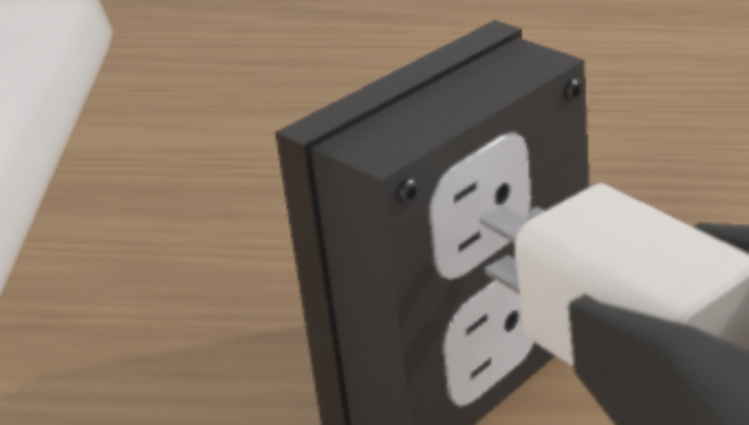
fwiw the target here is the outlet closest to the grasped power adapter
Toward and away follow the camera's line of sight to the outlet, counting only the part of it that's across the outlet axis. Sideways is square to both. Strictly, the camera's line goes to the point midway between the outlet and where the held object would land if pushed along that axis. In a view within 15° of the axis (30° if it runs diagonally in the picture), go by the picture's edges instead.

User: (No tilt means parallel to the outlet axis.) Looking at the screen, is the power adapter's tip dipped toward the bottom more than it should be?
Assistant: No
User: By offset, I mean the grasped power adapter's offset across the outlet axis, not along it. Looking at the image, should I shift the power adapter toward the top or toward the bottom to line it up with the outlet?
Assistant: Shift it toward the top of the image.
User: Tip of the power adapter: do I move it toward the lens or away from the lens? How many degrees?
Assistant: Toward the lens, 9°
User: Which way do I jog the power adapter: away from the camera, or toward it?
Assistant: toward
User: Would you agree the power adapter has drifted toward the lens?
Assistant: No
